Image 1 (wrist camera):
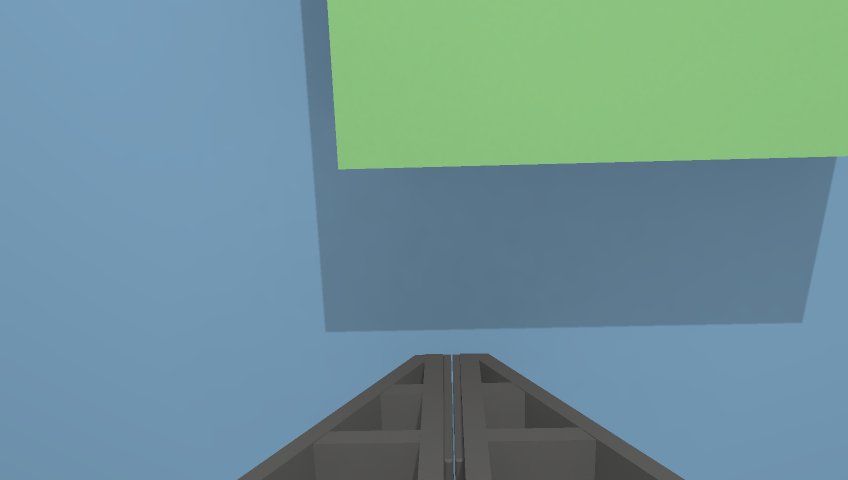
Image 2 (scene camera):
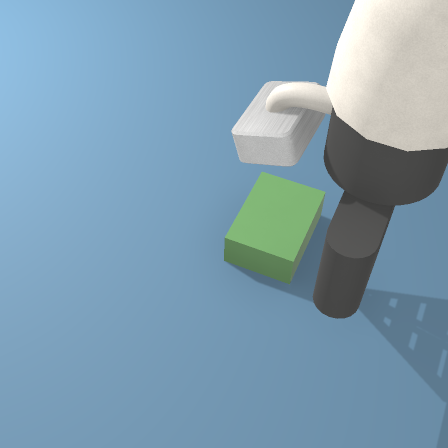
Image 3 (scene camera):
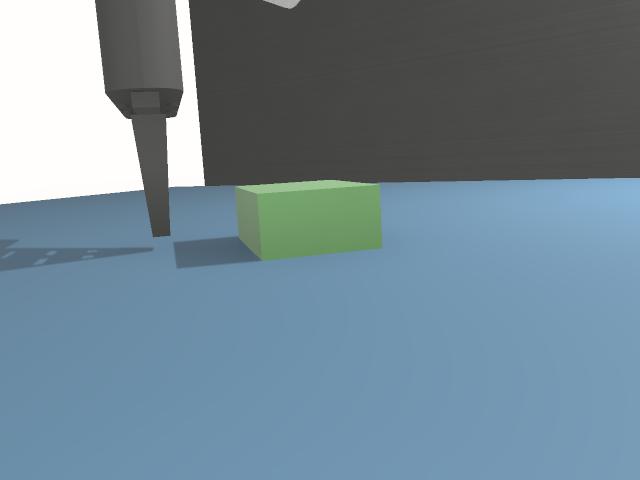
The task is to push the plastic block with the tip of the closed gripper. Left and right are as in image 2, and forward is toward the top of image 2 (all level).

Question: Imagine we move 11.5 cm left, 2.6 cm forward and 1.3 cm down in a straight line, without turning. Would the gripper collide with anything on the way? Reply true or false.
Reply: true
